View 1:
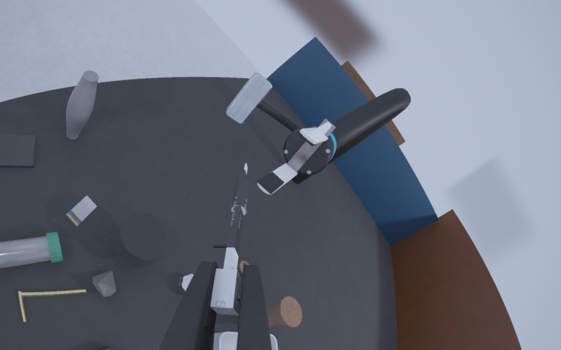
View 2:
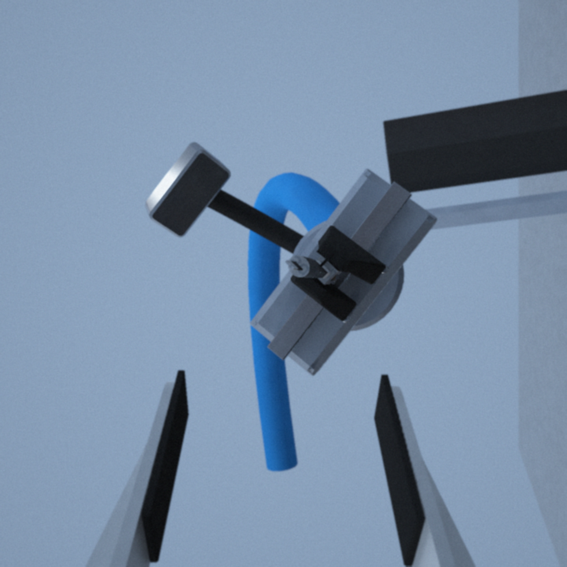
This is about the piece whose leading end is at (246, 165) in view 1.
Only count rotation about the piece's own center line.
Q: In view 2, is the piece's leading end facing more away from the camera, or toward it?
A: toward
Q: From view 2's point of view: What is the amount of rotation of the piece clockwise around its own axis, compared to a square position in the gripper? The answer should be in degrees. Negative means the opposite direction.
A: 7
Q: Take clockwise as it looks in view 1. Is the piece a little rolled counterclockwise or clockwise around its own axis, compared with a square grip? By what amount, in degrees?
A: counterclockwise, 7 deg
